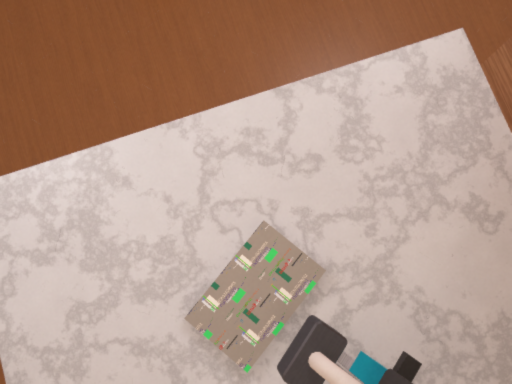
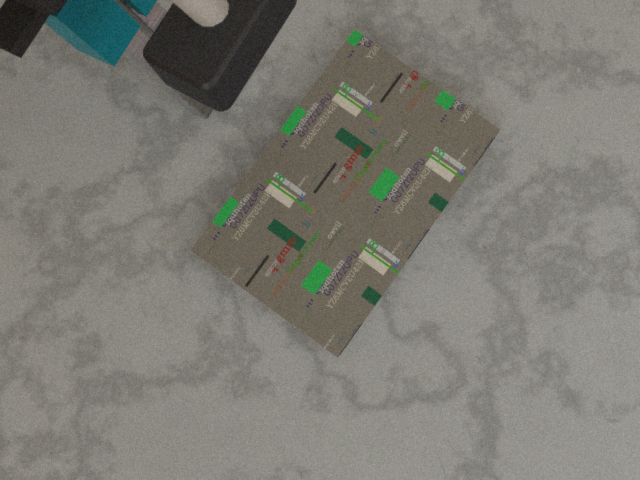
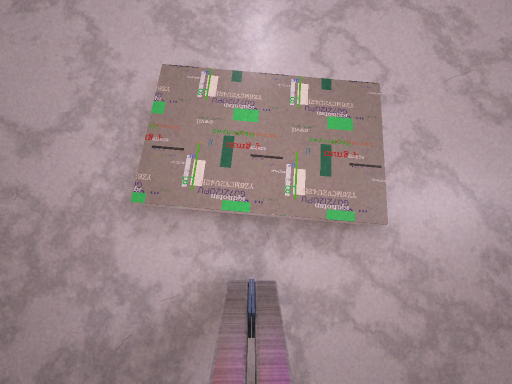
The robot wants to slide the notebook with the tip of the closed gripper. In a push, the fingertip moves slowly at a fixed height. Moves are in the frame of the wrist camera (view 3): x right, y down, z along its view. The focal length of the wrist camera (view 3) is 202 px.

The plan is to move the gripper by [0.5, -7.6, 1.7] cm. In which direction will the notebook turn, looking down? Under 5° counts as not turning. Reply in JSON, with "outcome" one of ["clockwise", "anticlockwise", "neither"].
{"outcome": "neither"}

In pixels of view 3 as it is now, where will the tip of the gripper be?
[260, 154]
